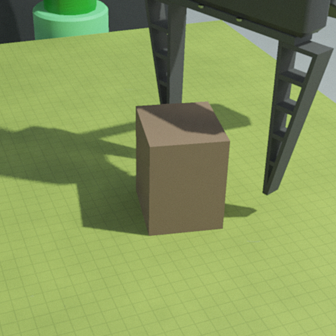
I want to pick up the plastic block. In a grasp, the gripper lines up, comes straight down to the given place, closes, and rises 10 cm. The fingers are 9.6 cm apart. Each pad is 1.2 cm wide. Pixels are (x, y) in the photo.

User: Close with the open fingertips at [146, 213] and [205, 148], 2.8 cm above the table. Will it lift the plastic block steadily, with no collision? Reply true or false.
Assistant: true
